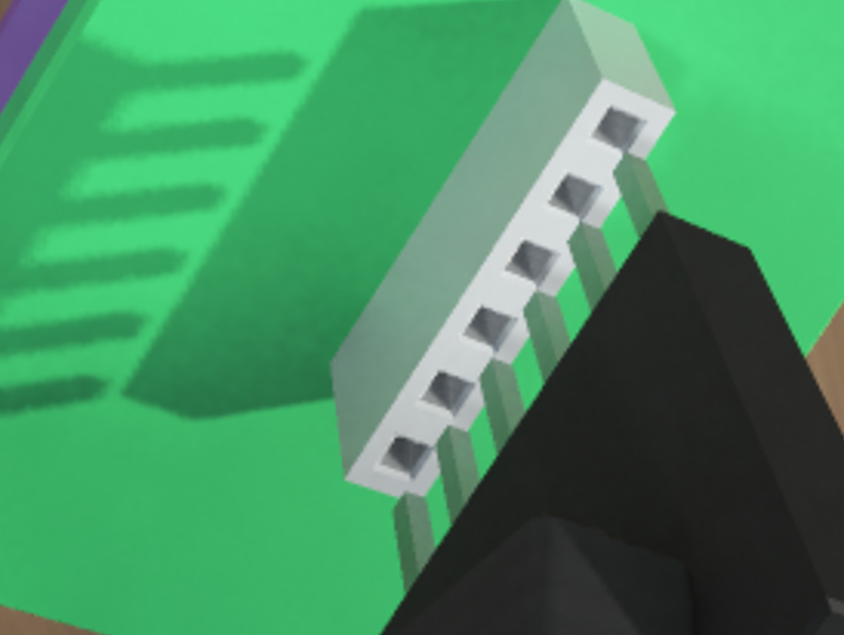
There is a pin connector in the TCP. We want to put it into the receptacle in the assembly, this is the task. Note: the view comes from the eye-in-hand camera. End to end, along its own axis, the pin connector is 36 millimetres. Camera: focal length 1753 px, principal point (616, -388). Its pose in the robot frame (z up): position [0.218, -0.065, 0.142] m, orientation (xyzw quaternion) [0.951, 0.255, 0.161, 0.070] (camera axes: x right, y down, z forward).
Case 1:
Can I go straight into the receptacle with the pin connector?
Yes. It's lined up and straight, so push it straight in.
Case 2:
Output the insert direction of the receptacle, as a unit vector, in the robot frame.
[0.00, 0.07, -1.00]
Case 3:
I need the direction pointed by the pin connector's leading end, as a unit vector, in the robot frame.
[0.00, 0.07, -1.00]
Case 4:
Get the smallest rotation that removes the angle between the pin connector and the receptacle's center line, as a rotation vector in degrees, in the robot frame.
[0, 0, 0]
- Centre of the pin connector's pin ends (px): (517, 337)
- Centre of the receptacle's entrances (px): (508, 297)
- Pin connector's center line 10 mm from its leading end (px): (551, 459)
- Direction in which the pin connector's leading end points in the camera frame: [-0.24, -0.28, 0.93]
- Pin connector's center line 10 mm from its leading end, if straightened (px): (550, 459)
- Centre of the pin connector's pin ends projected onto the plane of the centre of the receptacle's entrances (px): (506, 295)
